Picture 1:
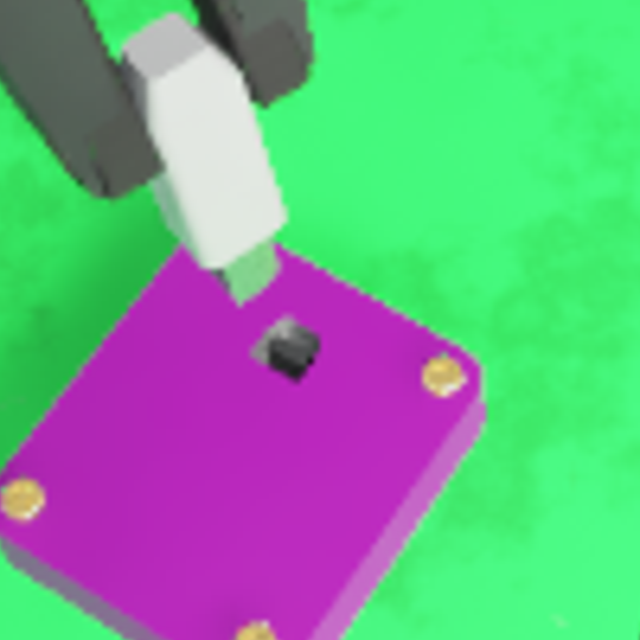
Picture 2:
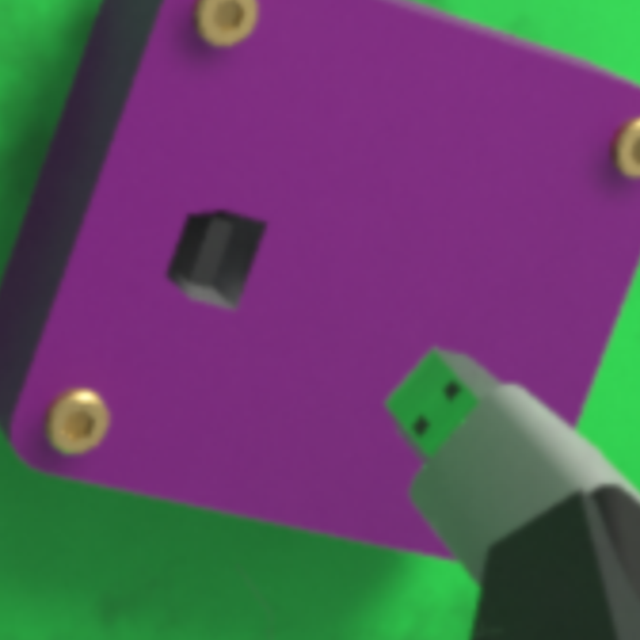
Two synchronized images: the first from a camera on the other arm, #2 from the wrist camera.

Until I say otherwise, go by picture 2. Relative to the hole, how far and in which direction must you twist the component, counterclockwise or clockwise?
Twist it 20° counterclockwise.

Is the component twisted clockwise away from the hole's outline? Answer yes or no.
Yes

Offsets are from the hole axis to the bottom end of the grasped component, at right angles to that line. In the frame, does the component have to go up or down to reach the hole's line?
It has to go up in the frame.

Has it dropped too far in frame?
Yes

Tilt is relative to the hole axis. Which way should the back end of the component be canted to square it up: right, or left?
It should be canted right.

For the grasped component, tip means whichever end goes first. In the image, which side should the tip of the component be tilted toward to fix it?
Left

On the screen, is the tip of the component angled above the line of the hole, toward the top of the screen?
Yes

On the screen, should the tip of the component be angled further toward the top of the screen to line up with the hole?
No
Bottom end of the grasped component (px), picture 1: (244, 269)
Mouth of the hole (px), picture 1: (288, 347)
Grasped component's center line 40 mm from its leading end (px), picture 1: (179, 90)
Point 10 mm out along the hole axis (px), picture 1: (282, 316)
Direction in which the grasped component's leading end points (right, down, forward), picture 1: [0.09, 0.58, 0.81]
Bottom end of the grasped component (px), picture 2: (438, 398)
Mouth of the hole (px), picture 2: (214, 255)
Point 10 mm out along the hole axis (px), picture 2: (254, 291)
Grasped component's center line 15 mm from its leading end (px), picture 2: (520, 493)
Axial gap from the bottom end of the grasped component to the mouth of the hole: 34.4 mm
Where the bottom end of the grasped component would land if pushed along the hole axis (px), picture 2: (274, 262)
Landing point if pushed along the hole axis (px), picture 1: (269, 383)

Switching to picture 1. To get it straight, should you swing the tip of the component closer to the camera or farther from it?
farther

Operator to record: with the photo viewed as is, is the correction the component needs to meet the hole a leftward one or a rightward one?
Rightward
